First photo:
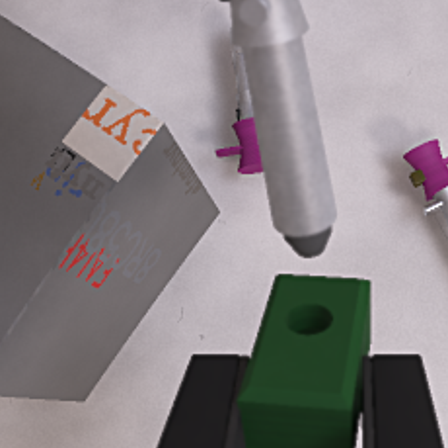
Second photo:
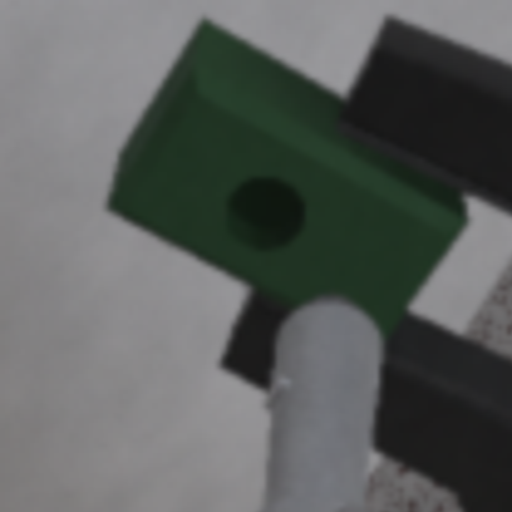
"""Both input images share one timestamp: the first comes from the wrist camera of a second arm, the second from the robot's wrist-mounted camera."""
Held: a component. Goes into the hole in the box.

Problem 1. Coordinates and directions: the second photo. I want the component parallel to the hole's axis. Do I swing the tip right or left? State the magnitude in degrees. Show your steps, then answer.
Tip at (332, 313)
20 mm back along its center line: (318, 455)
If it were straight, that would be at (334, 434)
The difference has a component of 14.9 px left
At about 13.3 px/mm, that's 14.9 / 13.3 = 1.1 mm
Its back end leans asin(1.1 / 20) = 3° that way, so its tip points right
Final answer: 3° left
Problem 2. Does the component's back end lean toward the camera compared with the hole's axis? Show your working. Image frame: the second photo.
Tip at (332, 313)
20 mm back along its center line: (318, 455)
If it were straight, that would be at (334, 434)
The difference has a component of 23.0 px away from the camera
At about 11.41 px/mm, that's 23.0 / 11.41 = 2.0 mm
Its back end leans asin(2.0 / 20) = 6° that way, so its tip points toward the camera
Final answer: No
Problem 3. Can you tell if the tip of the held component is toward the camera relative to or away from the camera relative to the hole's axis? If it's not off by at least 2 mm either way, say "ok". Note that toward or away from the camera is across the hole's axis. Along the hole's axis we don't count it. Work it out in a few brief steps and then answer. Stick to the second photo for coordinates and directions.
The second photo: tip at (332, 313), hole at (265, 213)
The first photo: tip at (311, 249), hole at (309, 319)
Let g be the gap along the axis, d the offset away from the second photo's camera, and s the offset to the right in the second photo
s ≈ 6.2 mm
In the second photo it looks 8.0 mm out along the axis: 0.41 g + 0.91 d - 0.04 s = 8.0
In the first photo it looks 9.3 mm out along the axis: 0.76 g - 0.21 d - 0.62 s = 9.3
Solving: g = 17.6 mm, d = 1.1 mm
Final answer: ok
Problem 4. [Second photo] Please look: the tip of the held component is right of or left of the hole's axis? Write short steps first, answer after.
Tip at (332, 313), hole at (265, 213)
Gap along the axis ≈ 17.6 mm
Pushed straight in, it lands at (331, 227)
Its miss has a component of 67.3 px right
Scale that way ≈ 10.87 px/mm
Offset = 67.3 / 10.87 = 6.2 mm
Final answer: Right
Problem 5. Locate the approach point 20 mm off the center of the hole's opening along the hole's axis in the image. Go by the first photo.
(302, 210)
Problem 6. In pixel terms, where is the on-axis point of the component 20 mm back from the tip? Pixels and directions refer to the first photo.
(285, 115)
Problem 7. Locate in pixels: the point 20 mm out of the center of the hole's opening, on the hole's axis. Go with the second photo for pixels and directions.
(258, 311)
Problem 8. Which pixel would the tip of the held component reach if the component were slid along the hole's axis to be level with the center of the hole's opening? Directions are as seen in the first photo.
(316, 345)
